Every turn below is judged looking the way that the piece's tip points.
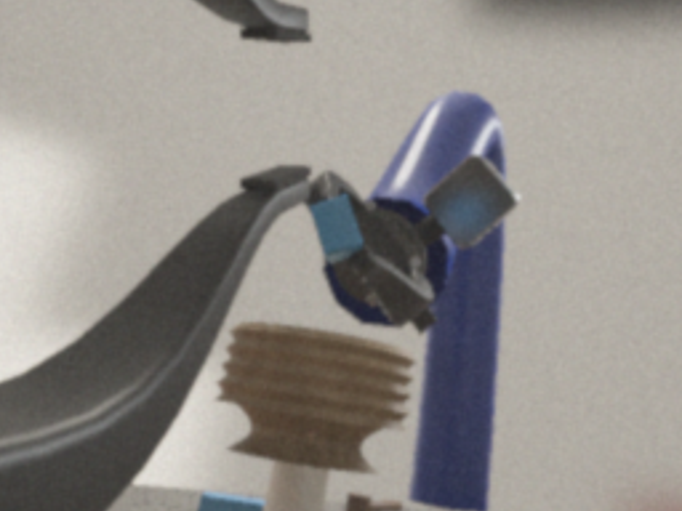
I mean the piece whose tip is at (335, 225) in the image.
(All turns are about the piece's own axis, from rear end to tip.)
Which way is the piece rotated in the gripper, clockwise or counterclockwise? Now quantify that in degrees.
19° counterclockwise
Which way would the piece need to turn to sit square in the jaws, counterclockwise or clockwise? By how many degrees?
19° clockwise
